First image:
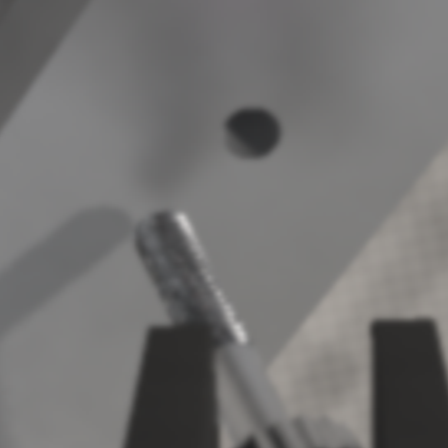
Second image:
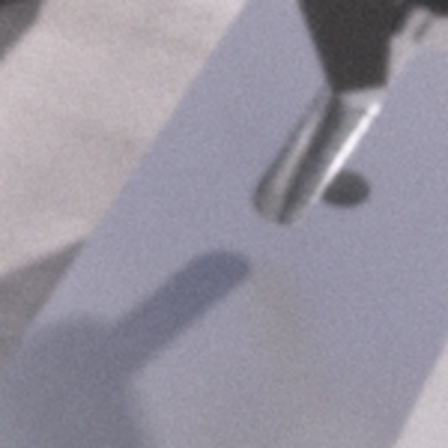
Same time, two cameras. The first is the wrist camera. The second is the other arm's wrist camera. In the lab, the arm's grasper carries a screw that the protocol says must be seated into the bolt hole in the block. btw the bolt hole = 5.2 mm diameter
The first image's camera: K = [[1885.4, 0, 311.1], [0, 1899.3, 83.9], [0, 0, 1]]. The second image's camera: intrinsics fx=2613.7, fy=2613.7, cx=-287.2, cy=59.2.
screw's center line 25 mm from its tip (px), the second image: [393, 30]
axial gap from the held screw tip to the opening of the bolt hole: 4.9 mm
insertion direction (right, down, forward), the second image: [0.06, 0.74, 0.67]
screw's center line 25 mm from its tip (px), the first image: [262, 432]
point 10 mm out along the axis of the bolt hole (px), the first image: [258, 193]
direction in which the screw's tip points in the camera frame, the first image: [-0.37, -0.54, 0.75]
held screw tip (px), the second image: [275, 207]
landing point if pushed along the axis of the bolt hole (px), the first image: [158, 201]
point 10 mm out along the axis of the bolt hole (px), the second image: [353, 111]
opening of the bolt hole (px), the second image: [342, 188]

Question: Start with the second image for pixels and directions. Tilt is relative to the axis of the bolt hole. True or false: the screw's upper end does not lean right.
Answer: false

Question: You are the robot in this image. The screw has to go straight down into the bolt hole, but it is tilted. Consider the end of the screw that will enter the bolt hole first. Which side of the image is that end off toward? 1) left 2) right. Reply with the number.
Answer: 1
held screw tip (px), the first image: [159, 231]
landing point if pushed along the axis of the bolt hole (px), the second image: [270, 244]

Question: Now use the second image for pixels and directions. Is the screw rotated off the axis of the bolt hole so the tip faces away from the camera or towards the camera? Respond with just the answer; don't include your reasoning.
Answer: away

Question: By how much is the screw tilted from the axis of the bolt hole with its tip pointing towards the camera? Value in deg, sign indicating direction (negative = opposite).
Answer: -2
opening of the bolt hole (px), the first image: [251, 133]

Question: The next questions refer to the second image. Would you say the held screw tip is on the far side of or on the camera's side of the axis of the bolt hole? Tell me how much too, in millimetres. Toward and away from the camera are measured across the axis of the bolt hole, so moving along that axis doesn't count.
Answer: camera's side, 8.6 mm

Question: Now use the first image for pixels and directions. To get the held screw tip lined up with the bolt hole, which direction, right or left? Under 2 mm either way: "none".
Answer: right
